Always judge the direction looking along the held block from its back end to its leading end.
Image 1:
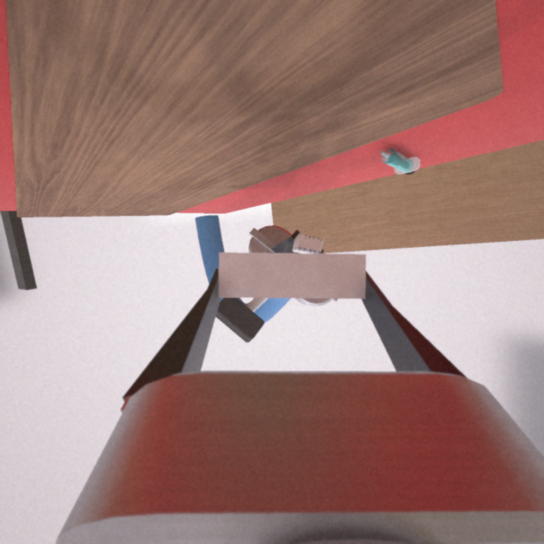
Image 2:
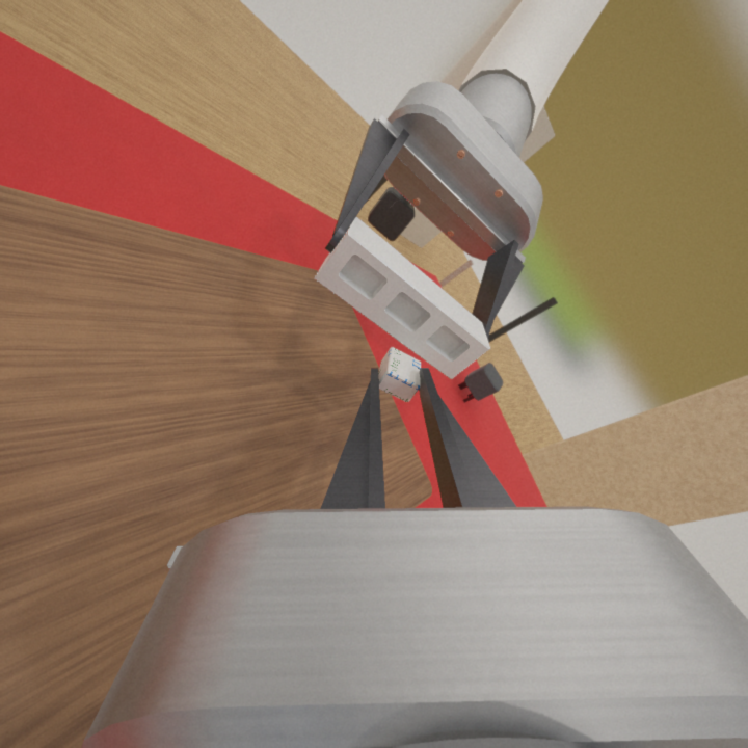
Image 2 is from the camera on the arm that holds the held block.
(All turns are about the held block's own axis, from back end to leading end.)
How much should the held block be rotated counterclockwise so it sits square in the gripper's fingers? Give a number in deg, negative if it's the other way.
+27
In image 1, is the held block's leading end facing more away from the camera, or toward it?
toward
